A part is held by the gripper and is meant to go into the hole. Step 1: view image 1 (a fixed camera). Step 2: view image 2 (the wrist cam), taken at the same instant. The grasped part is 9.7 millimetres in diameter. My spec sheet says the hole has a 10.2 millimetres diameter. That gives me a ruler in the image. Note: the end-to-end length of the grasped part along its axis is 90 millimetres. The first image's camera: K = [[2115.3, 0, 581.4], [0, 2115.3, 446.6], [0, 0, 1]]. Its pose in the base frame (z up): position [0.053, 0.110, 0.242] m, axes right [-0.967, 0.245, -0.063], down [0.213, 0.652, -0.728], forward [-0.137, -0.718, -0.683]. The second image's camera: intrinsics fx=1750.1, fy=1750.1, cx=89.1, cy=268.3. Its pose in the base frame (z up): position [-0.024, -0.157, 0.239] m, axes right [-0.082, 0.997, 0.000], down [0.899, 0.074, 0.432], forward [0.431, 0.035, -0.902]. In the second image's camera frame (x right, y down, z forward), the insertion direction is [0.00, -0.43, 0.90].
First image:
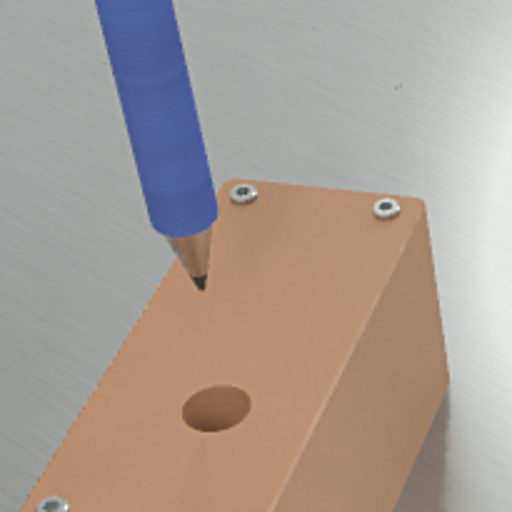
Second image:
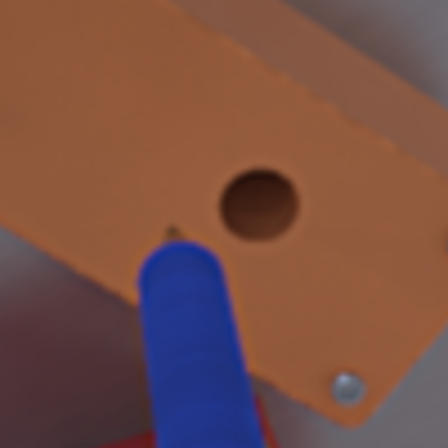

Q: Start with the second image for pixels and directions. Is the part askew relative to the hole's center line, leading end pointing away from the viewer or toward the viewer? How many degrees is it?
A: 0°
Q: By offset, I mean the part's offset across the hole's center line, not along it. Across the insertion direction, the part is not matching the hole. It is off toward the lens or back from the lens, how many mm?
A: Toward the lens, 5 mm.
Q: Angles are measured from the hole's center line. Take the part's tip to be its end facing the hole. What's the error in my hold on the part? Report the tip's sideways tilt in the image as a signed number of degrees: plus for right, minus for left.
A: -2°
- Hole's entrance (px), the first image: [216, 408]
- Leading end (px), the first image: [202, 289]
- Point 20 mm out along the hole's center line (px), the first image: [190, 302]
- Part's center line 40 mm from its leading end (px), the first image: [147, 60]
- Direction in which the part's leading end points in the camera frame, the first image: [0.05, 0.71, 0.70]
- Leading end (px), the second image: [172, 229]
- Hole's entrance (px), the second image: [259, 205]
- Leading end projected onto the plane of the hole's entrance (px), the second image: [167, 186]
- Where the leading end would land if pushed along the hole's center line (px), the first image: [218, 356]
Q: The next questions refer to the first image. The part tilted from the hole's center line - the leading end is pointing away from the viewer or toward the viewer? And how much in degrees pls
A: Away, 2°
